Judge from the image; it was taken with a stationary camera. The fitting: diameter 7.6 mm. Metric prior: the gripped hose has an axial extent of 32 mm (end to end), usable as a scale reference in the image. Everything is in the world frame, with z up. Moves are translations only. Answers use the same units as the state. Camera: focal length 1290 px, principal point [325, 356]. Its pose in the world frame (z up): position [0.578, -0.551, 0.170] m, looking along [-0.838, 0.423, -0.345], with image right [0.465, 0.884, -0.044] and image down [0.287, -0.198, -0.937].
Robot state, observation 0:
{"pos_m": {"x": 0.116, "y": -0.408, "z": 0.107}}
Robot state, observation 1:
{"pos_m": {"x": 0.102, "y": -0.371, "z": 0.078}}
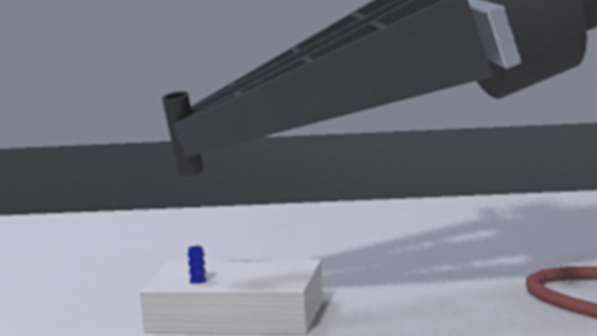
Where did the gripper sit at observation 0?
{"x": 0.116, "y": -0.408, "z": 0.107}

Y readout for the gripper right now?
-0.371 m

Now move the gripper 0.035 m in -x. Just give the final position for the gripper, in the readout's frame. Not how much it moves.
{"x": 0.067, "y": -0.371, "z": 0.078}
